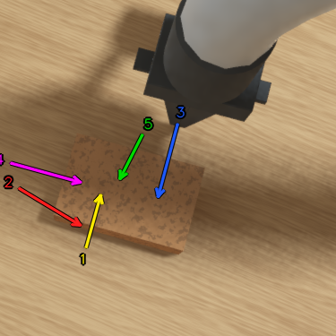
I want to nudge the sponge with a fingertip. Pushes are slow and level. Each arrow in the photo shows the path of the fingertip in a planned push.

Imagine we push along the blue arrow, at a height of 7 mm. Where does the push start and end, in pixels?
From (177, 124) to (158, 196)

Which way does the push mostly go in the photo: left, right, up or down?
down

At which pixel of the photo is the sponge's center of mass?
(128, 194)

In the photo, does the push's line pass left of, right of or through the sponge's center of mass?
Right of it

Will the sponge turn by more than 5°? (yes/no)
yes
